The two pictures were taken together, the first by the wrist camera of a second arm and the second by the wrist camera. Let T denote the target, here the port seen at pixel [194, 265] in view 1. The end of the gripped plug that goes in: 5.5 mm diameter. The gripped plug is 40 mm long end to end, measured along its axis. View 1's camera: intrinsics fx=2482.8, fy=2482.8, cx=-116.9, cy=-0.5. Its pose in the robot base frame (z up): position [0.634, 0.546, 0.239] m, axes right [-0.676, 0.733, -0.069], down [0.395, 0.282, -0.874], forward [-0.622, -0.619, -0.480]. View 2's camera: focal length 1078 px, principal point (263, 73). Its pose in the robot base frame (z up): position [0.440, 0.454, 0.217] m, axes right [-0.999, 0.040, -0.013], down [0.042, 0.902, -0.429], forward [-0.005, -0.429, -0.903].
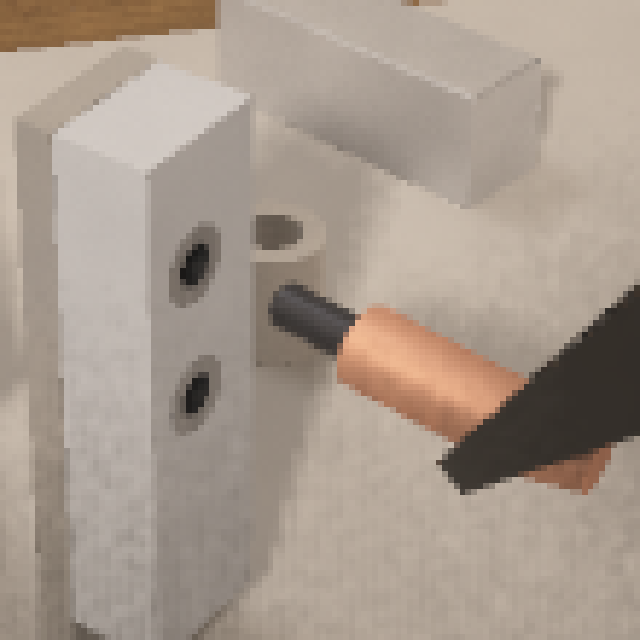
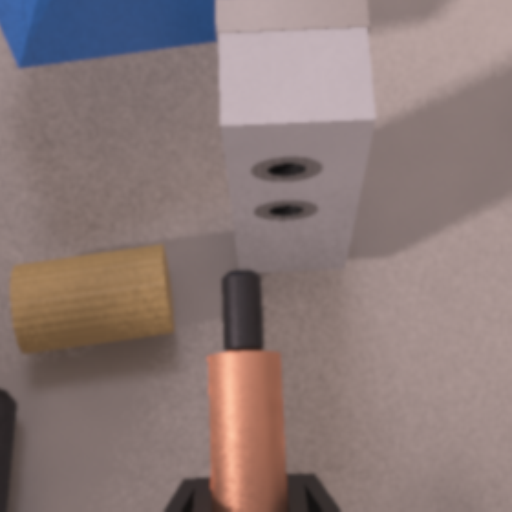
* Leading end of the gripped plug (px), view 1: (278, 300)
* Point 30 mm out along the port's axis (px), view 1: (411, 358)
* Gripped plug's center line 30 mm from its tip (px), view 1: (514, 423)
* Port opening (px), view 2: (286, 169)
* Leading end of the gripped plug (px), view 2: (241, 272)
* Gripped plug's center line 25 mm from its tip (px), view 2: (248, 466)
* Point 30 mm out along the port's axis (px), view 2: (297, 376)
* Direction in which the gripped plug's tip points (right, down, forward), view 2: [-0.05, -0.94, 0.34]
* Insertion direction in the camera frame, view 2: [-0.04, -0.90, 0.43]
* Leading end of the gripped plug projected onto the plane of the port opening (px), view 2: (237, 156)
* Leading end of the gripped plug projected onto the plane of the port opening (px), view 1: (158, 249)

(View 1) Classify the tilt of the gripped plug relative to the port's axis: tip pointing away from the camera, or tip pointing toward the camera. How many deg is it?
Toward, 4°

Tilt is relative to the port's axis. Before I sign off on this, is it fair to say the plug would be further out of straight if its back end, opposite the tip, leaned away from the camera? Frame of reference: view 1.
Yes

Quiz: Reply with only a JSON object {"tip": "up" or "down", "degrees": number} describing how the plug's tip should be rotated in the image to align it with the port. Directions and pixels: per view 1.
{"tip": "down", "degrees": 4}

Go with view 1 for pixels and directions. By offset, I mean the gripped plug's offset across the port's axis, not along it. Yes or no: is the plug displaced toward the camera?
Yes

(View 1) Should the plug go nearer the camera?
No

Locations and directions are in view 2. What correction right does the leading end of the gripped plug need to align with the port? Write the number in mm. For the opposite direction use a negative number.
7.1
